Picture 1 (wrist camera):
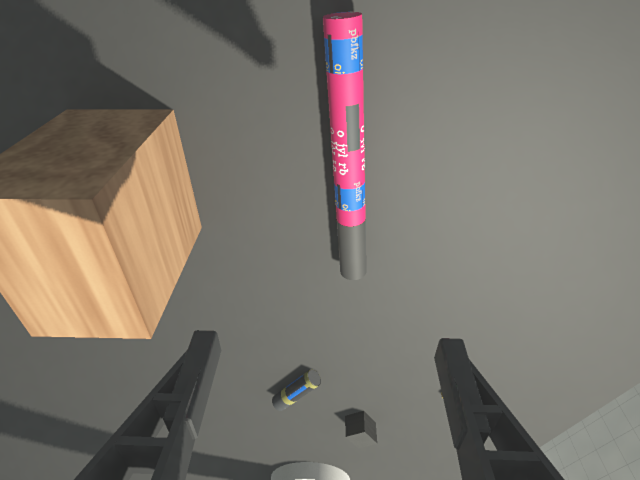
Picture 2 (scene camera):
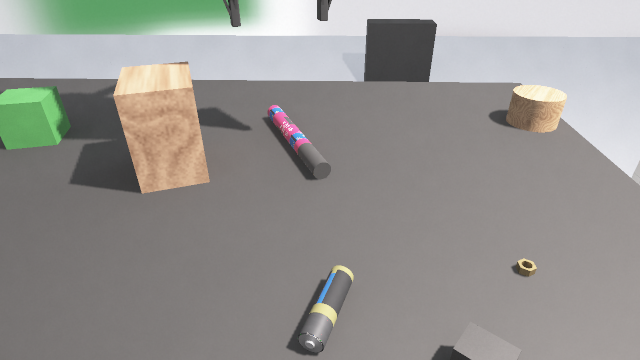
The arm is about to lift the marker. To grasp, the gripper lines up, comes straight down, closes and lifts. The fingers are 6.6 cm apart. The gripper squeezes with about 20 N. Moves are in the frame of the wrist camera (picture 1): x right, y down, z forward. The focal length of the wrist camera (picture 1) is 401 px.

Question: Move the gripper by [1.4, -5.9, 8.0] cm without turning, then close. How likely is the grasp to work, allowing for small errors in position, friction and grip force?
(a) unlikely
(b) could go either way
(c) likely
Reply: a
